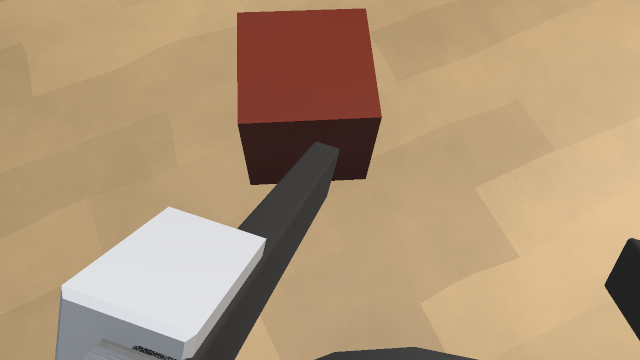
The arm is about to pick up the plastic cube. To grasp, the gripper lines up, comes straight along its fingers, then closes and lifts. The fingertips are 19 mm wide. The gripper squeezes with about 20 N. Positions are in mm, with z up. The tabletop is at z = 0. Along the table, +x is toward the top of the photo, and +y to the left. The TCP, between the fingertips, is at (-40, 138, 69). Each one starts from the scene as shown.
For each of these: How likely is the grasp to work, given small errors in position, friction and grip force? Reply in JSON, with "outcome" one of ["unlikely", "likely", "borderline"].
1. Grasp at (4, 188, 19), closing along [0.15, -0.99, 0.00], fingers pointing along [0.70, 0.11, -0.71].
{"outcome": "borderline"}
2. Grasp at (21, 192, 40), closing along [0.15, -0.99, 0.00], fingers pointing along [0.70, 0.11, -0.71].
{"outcome": "likely"}
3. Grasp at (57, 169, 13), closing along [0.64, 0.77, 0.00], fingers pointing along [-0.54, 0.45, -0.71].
{"outcome": "unlikely"}
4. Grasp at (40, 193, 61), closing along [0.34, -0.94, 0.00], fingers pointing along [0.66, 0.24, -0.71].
{"outcome": "unlikely"}
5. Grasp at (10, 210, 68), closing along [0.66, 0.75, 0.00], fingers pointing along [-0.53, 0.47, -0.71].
{"outcome": "unlikely"}
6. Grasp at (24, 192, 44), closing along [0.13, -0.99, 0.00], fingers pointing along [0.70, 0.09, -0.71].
{"outcome": "likely"}
